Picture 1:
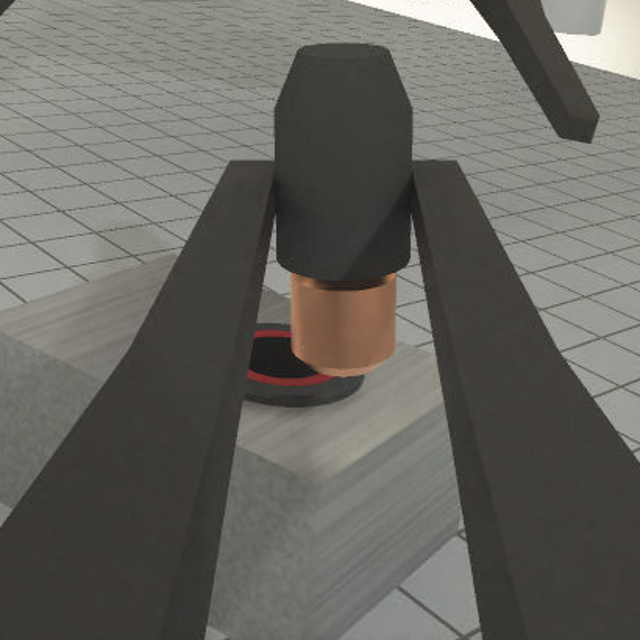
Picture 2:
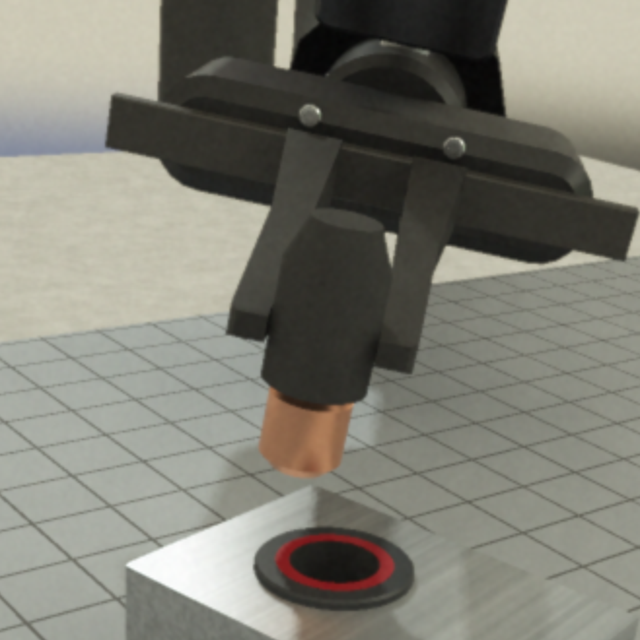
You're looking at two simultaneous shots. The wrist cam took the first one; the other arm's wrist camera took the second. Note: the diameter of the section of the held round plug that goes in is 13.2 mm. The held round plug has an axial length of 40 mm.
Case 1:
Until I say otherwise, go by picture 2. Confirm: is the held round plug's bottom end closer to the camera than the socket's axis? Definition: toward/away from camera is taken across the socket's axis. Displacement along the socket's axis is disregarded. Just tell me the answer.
No
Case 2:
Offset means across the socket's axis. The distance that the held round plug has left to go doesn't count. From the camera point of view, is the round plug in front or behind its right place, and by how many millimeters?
Behind, 16 mm
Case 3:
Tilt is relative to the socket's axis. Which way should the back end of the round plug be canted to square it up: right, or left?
It should be canted left.
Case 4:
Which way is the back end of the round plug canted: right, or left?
It's canted right.
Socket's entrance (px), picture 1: [282, 356]
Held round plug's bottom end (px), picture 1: [343, 360]
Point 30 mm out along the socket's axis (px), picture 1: [305, 154]
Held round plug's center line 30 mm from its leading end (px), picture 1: [343, 130]
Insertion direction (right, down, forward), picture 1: [-0.12, 0.95, 0.29]
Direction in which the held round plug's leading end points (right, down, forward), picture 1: [0.00, 0.96, 0.29]
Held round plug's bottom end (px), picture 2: [297, 464]
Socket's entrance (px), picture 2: [334, 561]
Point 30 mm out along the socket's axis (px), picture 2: [350, 370]
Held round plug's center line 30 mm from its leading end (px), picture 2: [334, 283]
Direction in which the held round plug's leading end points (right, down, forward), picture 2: [-0.20, 0.89, 0.40]
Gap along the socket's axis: 8 mm
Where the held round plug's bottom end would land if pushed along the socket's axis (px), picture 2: [294, 510]
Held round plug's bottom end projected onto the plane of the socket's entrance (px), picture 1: [336, 416]
